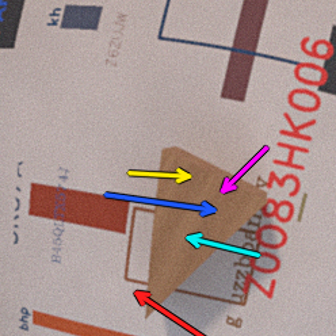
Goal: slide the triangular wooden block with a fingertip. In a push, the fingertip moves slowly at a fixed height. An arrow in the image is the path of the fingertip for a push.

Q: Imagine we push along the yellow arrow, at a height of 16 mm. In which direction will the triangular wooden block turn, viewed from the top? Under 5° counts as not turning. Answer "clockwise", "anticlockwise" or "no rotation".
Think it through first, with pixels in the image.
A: The push goes from (129, 173) to (188, 176).
In the image, it goes mostly right.
The center of mass is at (193, 219).
The push's line passes above the center of mass.
Pushing right, above the center of mass, turns it clockwise.
Answer: clockwise
